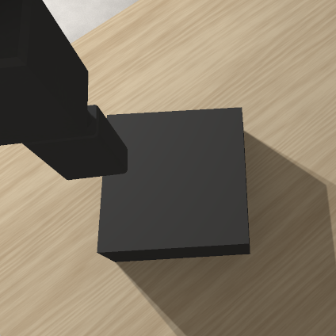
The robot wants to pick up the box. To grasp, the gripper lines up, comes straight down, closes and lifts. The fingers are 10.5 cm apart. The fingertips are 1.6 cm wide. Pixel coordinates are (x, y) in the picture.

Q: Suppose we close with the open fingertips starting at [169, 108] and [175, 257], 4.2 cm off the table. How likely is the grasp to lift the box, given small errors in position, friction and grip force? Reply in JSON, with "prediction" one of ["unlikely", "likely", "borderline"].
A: {"prediction": "borderline"}
